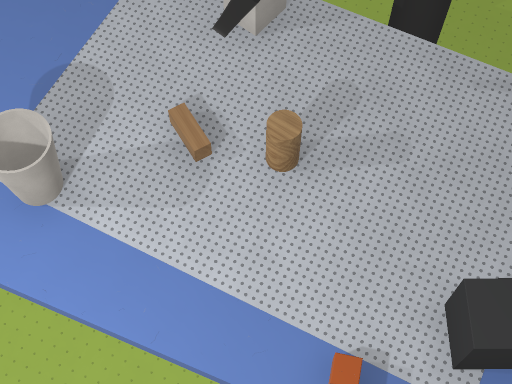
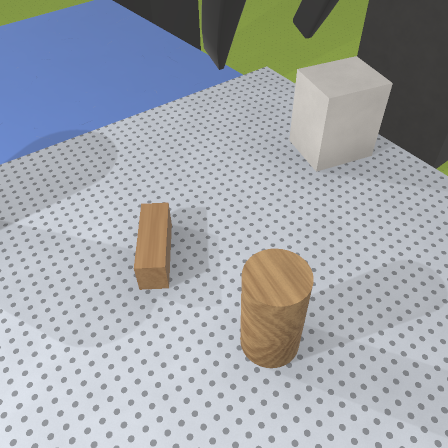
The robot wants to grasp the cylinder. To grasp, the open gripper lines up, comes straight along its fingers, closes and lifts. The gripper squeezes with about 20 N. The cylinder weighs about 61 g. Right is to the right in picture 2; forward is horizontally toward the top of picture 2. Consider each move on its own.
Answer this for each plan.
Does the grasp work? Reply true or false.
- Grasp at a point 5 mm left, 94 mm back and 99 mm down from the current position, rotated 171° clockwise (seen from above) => false
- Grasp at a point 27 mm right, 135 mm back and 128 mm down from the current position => false
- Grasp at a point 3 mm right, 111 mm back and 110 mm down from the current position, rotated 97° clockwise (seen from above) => true
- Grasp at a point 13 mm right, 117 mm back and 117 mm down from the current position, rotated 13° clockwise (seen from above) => true
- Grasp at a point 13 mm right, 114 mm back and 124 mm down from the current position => true
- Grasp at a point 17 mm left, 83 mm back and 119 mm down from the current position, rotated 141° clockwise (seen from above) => false
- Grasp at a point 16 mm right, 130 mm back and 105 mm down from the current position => false
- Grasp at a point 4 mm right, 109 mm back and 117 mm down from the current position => true
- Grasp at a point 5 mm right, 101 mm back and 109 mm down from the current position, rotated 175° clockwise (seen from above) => true
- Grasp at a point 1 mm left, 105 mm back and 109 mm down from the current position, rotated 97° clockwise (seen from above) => true
